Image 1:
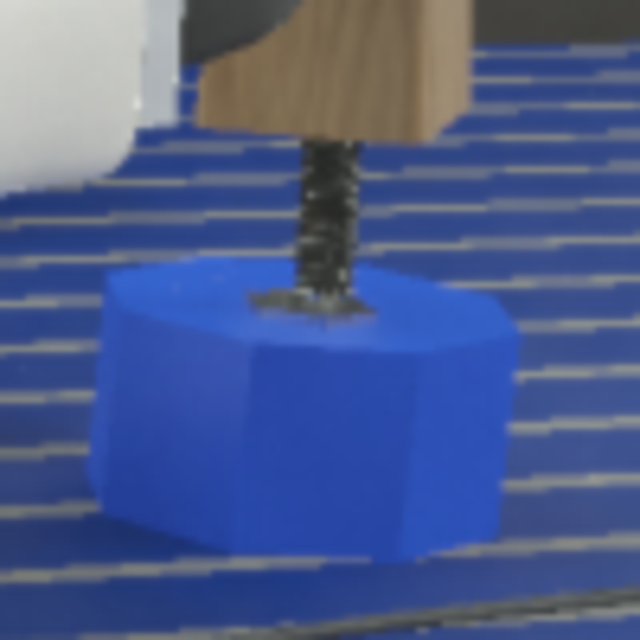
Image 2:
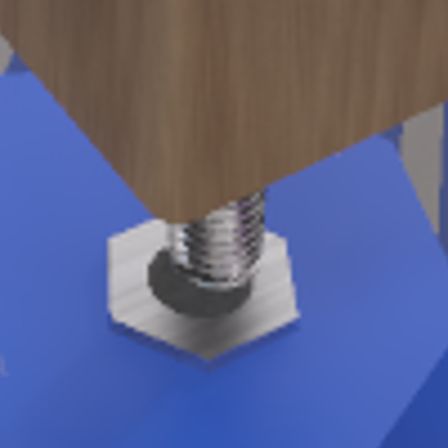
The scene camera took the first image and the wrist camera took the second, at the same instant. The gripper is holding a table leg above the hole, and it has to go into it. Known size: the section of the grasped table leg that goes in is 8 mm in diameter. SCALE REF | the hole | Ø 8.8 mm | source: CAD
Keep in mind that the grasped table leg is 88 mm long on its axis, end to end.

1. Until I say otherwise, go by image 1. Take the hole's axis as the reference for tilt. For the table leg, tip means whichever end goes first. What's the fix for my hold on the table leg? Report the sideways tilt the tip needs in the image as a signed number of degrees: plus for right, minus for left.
-3°
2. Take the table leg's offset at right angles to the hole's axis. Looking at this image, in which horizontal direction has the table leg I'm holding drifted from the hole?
To the right.
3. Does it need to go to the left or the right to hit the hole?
left
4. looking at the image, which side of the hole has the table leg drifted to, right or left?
right
